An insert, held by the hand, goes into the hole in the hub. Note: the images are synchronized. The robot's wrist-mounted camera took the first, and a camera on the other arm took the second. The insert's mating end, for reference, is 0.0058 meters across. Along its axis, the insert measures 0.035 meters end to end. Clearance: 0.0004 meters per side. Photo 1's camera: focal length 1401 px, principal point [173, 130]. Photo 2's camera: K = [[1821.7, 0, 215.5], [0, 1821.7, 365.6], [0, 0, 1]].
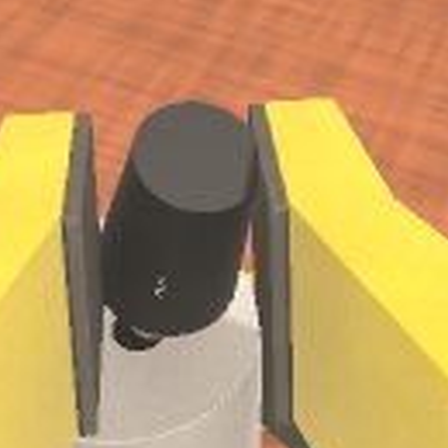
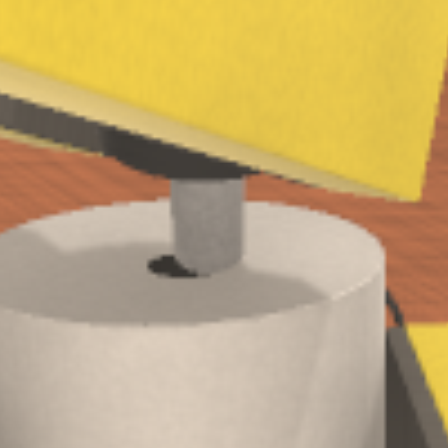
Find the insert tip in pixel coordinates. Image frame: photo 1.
[151, 318]
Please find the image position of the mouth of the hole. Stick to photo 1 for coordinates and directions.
[138, 329]
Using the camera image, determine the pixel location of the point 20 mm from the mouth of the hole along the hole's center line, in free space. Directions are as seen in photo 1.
[128, 213]
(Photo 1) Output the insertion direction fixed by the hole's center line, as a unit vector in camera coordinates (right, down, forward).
[0.04, 0.74, 0.68]
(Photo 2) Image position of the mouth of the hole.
[187, 264]
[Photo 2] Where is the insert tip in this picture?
[208, 253]
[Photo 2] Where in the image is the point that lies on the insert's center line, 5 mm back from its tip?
[207, 201]
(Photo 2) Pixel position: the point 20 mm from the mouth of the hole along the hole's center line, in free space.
[176, 19]
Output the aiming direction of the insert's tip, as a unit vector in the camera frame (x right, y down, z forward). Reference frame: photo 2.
[0.02, 0.80, 0.60]
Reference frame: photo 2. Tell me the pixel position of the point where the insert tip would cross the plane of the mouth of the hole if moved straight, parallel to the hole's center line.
[209, 264]
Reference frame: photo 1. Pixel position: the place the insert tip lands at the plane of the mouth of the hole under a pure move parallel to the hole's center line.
[151, 323]
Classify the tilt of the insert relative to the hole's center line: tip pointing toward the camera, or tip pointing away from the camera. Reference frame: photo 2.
away
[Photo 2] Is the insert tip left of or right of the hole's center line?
right
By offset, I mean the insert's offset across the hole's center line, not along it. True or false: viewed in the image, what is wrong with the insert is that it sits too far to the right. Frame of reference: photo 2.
True
